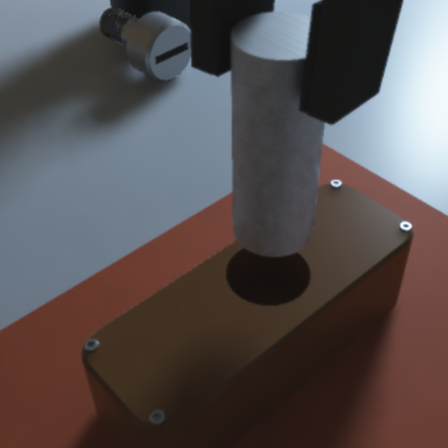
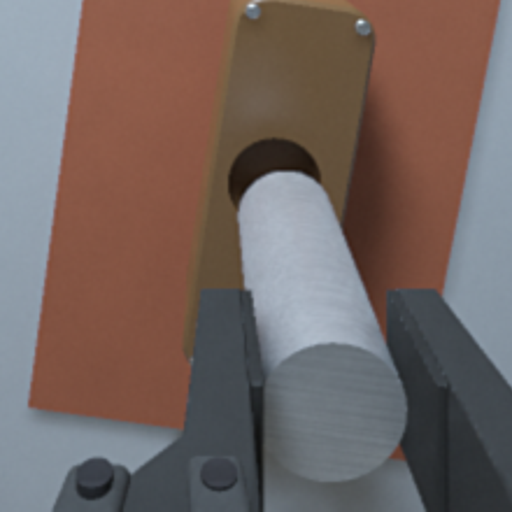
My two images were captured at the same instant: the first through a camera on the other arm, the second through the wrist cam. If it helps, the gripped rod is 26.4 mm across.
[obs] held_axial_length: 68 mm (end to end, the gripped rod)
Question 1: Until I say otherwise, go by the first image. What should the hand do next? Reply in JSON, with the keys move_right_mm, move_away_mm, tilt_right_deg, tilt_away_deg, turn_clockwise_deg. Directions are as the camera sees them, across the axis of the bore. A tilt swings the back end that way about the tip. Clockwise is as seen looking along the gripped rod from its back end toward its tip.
{"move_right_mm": -1.0, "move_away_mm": 0.1, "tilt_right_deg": 0, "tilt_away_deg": 0, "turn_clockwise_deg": 0}
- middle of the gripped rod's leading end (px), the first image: x=273, y=227
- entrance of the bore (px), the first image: x=268, y=272
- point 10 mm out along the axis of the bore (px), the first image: x=268, y=253
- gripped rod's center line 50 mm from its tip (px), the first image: x=279, y=96
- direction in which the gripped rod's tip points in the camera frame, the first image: [0.01, 0.74, 0.67]
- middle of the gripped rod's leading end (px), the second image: x=285, y=216
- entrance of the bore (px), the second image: x=274, y=183
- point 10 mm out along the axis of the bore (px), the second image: x=277, y=198
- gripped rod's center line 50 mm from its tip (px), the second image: x=314, y=339
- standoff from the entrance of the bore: 2.20 cm
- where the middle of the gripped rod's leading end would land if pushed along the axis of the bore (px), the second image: x=277, y=181
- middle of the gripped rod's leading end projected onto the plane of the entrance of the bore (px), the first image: x=271, y=273
